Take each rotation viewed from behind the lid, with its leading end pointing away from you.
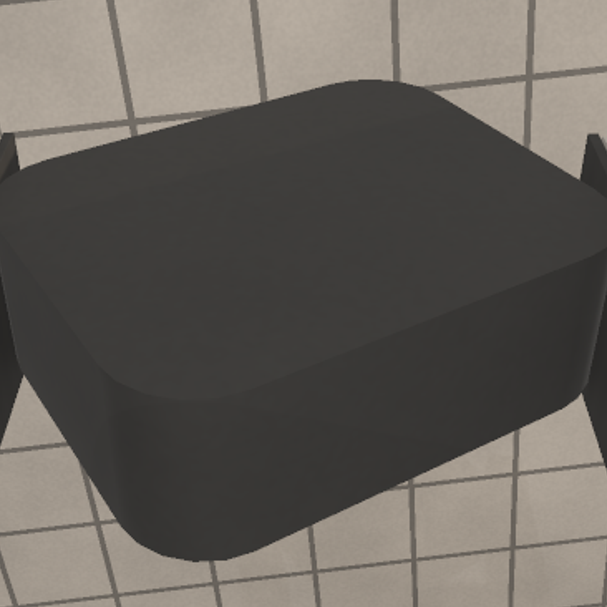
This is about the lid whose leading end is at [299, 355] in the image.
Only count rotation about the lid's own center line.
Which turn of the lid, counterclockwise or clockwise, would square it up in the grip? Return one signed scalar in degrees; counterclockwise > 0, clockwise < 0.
-32
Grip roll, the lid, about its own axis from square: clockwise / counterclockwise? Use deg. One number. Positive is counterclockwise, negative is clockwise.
32
